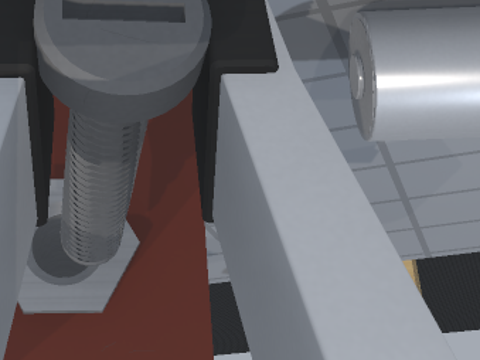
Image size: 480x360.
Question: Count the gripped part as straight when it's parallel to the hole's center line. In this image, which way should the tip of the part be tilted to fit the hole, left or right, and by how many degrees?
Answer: Right, 2 degrees
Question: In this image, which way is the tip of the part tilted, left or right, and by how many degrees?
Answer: Left, 2 degrees
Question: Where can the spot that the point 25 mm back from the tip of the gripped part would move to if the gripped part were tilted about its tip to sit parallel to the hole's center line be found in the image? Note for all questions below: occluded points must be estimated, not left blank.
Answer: [94, 181]
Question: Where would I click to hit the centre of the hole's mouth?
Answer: [63, 242]
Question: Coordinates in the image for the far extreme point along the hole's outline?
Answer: [65, 210]
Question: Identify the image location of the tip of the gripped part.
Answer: [90, 236]
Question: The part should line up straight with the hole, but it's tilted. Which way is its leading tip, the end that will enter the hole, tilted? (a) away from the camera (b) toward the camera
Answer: b
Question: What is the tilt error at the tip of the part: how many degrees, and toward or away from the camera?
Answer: 4° toward the camera
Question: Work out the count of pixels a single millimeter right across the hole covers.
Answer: 6.2
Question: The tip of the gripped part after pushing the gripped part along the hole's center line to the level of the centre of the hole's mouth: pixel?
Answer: [90, 241]
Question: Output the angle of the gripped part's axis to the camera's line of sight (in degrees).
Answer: 21
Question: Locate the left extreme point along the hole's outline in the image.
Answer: [31, 241]
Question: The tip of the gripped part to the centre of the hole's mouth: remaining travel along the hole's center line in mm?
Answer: 2.5 mm
